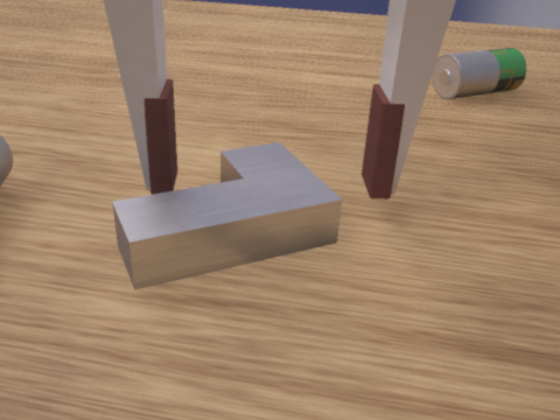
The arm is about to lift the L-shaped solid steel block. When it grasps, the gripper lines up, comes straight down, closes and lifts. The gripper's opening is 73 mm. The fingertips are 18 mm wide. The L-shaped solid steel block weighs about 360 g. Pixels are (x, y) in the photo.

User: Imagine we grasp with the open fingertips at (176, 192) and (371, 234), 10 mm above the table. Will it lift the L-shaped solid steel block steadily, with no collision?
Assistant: Yes
